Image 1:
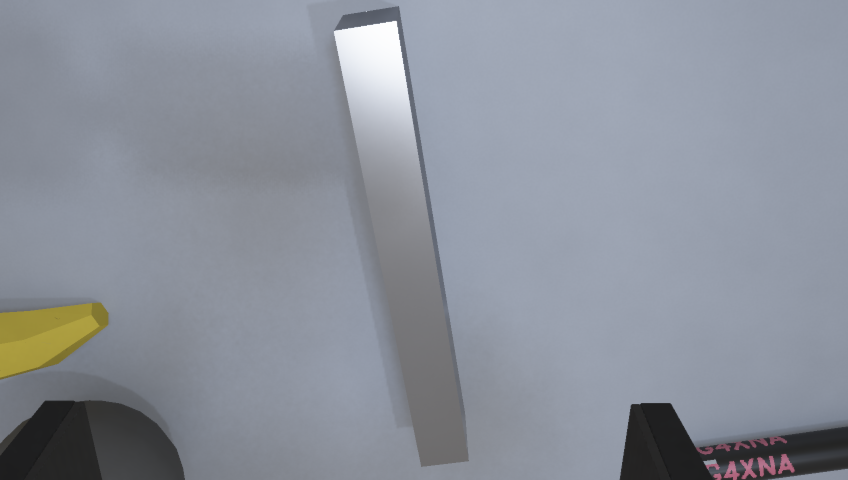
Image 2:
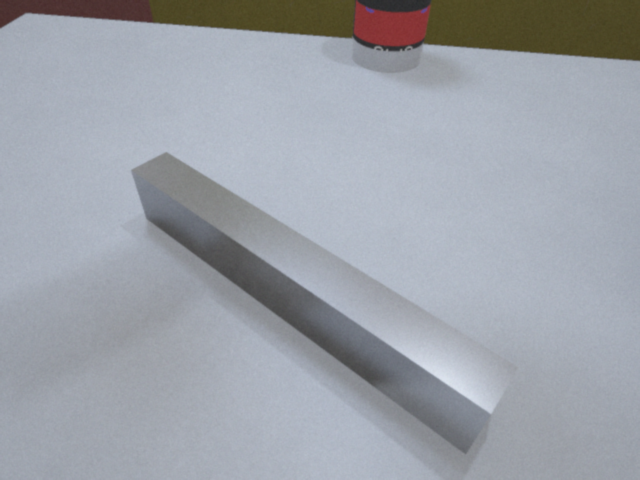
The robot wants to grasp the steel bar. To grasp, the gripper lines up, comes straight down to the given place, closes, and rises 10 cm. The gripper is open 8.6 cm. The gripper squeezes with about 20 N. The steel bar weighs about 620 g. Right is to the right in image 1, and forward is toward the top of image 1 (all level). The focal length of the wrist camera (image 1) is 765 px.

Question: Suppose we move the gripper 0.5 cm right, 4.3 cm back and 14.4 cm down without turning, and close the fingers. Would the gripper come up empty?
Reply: No.

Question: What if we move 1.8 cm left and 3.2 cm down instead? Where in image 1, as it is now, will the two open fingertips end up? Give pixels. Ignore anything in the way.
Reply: [69, 349] and [495, 351]
